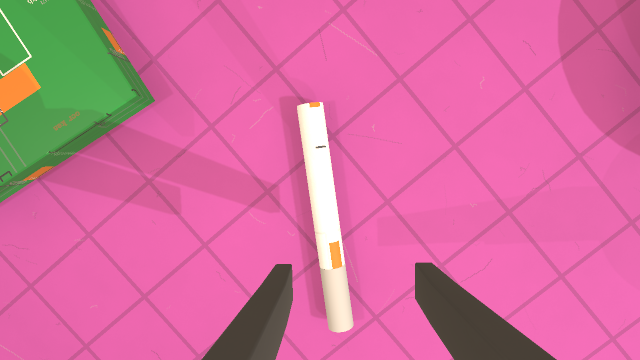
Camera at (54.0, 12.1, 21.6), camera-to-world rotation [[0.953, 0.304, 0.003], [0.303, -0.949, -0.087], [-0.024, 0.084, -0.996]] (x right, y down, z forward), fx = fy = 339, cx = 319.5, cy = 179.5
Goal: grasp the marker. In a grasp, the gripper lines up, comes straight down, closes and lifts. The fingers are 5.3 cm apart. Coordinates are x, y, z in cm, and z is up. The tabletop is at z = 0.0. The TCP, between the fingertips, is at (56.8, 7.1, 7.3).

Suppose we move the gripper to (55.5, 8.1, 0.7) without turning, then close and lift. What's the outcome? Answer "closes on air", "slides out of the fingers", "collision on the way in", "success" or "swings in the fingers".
success

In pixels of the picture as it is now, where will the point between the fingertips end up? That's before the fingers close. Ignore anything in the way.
(331, 220)

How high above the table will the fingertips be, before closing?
0.7 cm
